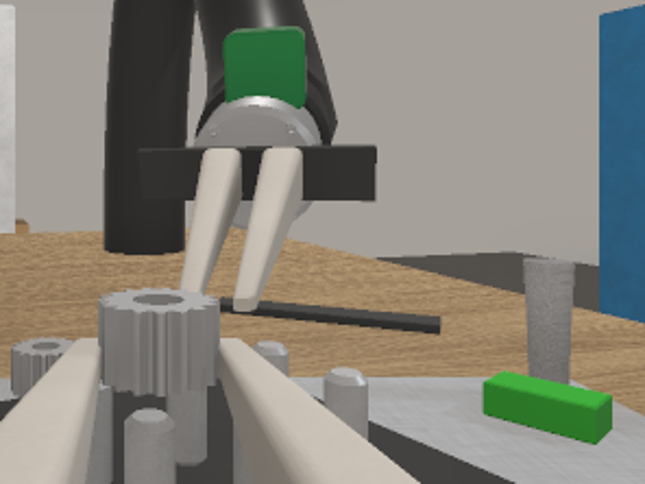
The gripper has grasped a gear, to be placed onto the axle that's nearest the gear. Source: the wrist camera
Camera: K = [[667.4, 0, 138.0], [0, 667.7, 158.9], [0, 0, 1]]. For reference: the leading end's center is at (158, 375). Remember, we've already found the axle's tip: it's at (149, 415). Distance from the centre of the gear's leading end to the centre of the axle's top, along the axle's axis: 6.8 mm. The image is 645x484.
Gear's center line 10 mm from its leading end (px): (158, 327)
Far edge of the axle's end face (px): (149, 408)
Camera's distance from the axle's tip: 14.4 cm
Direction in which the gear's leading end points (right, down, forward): [0.00, 1.00, 0.00]
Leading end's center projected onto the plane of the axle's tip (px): (158, 408)
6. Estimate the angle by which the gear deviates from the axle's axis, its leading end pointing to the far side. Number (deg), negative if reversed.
0
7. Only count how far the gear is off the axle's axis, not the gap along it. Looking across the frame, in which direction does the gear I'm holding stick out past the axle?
To the right.
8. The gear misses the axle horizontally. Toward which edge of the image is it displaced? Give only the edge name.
right
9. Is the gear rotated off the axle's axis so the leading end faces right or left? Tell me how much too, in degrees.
0°
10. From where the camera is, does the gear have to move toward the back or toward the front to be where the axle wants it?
front
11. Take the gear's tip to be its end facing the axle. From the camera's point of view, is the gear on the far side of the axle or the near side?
The far side
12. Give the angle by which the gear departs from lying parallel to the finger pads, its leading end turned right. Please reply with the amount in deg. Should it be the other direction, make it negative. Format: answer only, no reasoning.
0
